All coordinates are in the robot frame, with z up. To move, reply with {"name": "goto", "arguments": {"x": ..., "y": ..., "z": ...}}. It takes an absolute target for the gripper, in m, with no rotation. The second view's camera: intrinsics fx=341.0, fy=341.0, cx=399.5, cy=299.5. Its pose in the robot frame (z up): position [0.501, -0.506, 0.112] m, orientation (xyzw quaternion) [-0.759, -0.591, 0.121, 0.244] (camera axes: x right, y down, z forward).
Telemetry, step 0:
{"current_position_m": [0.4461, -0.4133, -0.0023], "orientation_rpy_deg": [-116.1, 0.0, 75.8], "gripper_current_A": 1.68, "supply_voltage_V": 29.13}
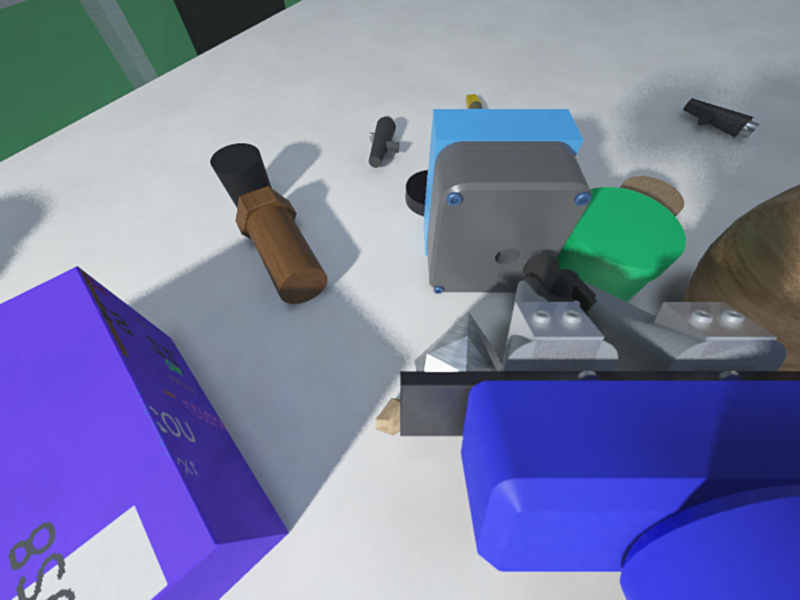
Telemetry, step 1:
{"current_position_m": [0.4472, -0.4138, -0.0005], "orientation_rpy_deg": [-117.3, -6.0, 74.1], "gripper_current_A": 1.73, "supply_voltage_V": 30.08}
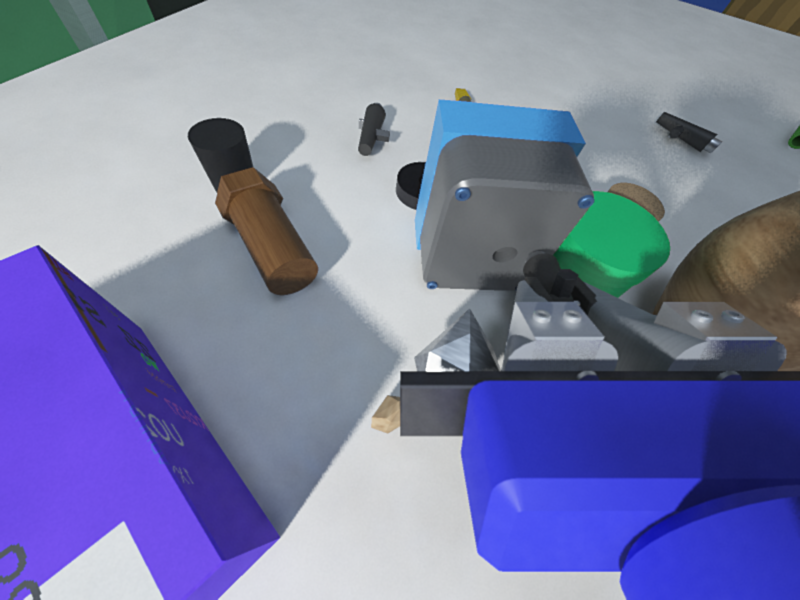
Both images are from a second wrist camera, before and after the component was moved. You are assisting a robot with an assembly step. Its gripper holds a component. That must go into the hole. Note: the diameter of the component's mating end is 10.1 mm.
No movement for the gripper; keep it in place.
{"name": "goto", "arguments": {"x": 0.4472, "y": -0.4138, "z": -0.0005}}
